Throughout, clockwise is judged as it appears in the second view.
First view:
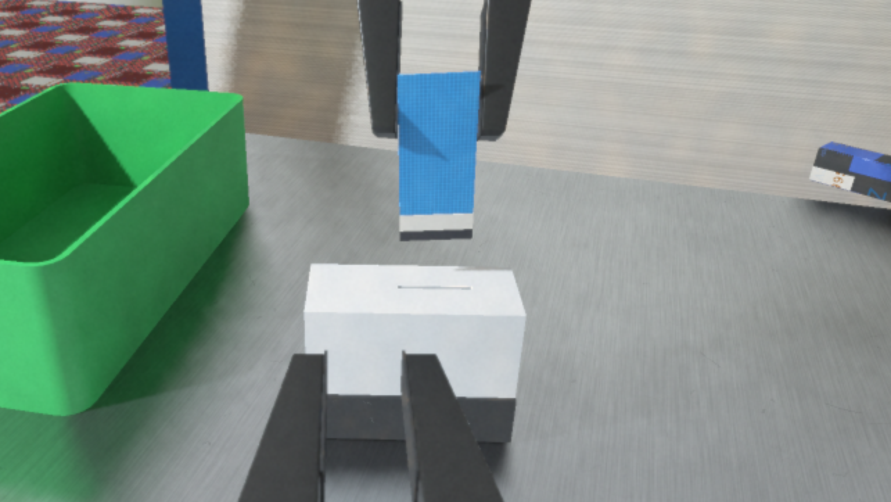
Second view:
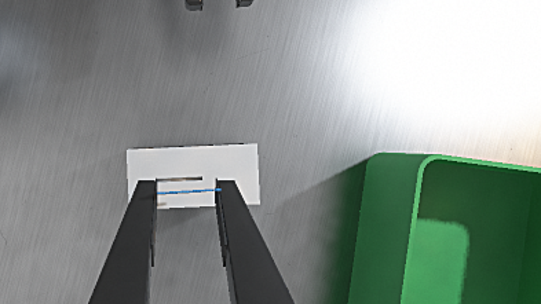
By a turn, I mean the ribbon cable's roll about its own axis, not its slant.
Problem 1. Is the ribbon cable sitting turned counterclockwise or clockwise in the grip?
counterclockwise

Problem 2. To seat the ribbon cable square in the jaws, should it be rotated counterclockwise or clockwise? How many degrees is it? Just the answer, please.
clockwise, 3°
